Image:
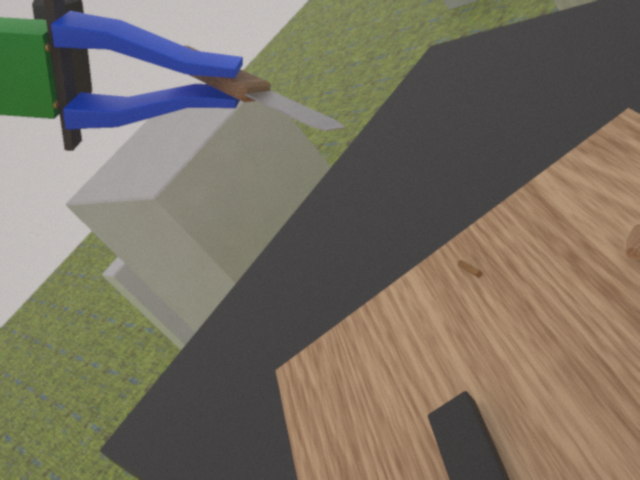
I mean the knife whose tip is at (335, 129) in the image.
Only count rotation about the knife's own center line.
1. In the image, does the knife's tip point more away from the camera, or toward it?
Toward
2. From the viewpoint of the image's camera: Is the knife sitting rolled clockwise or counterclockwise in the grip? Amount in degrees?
Clockwise, 9°
